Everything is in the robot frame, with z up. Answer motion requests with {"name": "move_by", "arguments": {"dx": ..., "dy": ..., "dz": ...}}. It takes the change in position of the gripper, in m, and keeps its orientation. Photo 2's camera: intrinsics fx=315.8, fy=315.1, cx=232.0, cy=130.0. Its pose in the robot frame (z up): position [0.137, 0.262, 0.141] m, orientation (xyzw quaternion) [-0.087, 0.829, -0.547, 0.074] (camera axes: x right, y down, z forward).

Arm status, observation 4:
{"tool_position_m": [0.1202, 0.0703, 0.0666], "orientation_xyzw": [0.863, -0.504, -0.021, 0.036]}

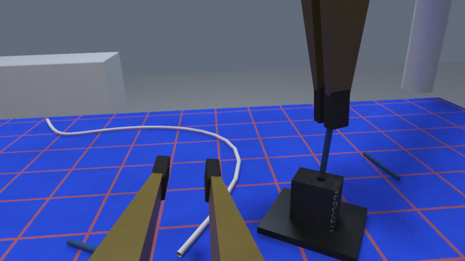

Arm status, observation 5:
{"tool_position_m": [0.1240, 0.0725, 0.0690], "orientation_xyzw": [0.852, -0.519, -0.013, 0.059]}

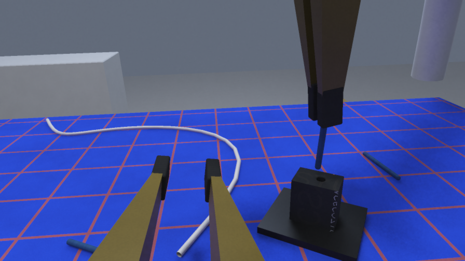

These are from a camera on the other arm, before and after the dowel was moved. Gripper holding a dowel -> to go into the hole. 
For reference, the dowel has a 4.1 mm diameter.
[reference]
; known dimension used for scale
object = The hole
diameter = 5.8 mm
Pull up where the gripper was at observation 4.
[0.1202, 0.0703, 0.0666]
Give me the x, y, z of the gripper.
[0.1240, 0.0725, 0.0690]
